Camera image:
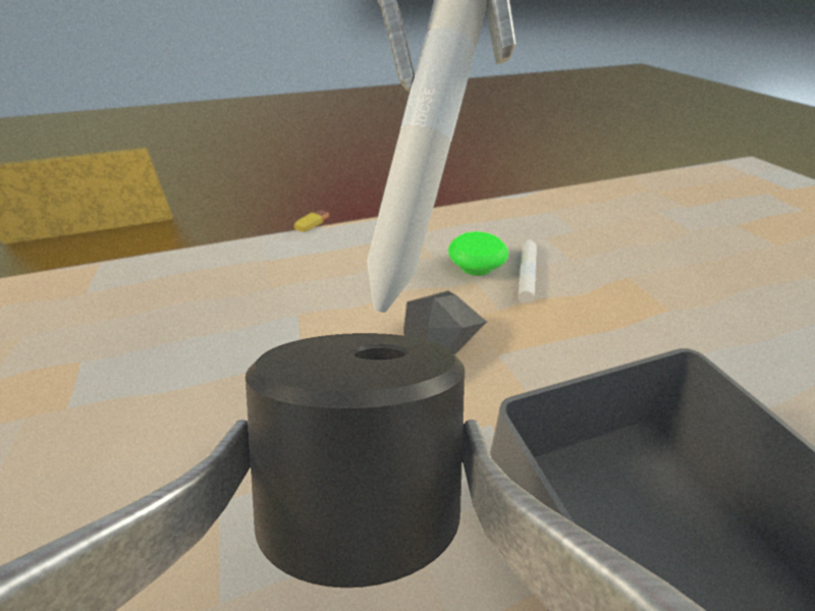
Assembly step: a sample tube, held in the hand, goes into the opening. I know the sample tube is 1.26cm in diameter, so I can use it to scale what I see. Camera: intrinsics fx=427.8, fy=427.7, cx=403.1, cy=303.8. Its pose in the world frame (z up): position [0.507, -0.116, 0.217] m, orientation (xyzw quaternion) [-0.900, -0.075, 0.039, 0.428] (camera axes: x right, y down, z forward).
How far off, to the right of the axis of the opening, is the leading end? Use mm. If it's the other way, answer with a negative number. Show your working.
Leading end at [379, 311], opening at [379, 351]
Gap along the axis ≈ 10.6 mm
Pushed straight in, it lands at [379, 351]
Its miss has a component of 0.1 px left
Scale that way ≈ 3.9 px/mm
Offset = 0.1 / 3.9 = 0.0 mm
So: 0.0
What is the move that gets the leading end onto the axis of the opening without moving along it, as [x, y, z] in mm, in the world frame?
[0.0, 0.0, 0.0]
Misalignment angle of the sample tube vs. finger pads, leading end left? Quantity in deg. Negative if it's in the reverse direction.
28
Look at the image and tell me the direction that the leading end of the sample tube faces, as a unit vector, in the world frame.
[-0.17, -0.59, -0.79]
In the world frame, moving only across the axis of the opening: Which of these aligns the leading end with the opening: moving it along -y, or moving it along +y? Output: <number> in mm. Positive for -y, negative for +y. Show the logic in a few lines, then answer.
Move right ≈ 0.0 mm, along [0.98, 0.21, -0.04]
Move to the far side ≈ 0.0 mm, along [-0.20, 0.85, -0.49]
y: 0.0 × 0.21 + 0.0 × 0.85 = 0.0 mm
So: 0.0
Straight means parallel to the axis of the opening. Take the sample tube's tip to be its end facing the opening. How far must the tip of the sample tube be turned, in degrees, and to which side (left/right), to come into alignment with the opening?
15 degrees, right
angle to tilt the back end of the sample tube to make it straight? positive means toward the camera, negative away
+4°
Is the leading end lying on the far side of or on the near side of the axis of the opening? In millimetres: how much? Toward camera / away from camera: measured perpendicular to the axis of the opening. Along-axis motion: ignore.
0.0 mm
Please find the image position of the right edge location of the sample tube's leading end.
[385, 312]
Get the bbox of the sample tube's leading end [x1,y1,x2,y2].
[373, 309, 385, 312]
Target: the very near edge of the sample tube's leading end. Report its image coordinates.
[379, 311]
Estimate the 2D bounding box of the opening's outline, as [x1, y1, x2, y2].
[354, 344, 405, 358]
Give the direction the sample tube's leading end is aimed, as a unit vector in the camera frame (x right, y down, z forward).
[-0.26, 0.96, 0.08]
